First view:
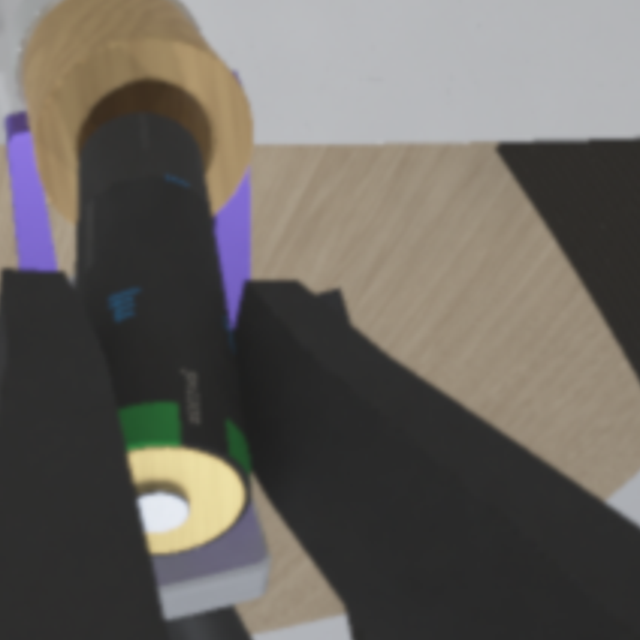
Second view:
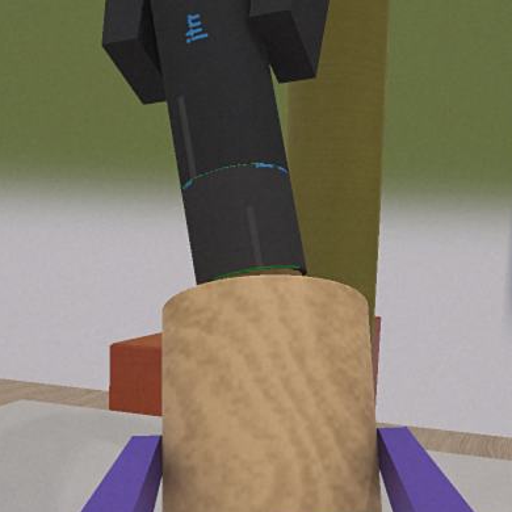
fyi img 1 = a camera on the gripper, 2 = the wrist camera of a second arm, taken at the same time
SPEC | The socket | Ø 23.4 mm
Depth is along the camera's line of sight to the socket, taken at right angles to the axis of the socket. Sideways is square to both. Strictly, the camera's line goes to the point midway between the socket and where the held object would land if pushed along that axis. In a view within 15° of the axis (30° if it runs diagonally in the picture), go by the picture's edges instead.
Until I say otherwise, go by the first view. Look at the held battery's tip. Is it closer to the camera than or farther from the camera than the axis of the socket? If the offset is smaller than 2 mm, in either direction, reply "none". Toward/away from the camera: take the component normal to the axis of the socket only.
none
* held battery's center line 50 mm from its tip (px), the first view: (153, 378)
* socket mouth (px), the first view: (146, 146)
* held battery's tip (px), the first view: (140, 166)
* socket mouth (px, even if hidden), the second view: (264, 309)

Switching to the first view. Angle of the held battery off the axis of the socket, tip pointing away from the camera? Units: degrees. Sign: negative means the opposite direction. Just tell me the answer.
-5

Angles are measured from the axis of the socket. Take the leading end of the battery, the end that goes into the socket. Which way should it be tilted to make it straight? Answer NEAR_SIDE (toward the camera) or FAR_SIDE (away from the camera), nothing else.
FAR_SIDE

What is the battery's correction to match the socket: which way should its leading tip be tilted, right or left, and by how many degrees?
Left, 9 degrees

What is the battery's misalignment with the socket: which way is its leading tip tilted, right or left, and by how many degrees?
Right, 9 degrees
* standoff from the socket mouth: 5 mm
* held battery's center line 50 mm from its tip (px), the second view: (210, 38)
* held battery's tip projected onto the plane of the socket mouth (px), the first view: (135, 155)
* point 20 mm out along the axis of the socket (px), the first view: (168, 195)
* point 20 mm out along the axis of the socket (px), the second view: (261, 212)
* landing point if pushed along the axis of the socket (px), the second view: (253, 308)
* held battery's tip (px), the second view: (252, 283)

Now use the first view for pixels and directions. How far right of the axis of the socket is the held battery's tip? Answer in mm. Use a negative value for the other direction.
-2

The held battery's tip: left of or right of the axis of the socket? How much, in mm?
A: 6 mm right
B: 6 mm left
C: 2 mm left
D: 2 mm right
C

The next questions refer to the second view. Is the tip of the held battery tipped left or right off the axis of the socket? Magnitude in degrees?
right, 8 degrees

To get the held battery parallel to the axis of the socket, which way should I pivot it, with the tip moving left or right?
left
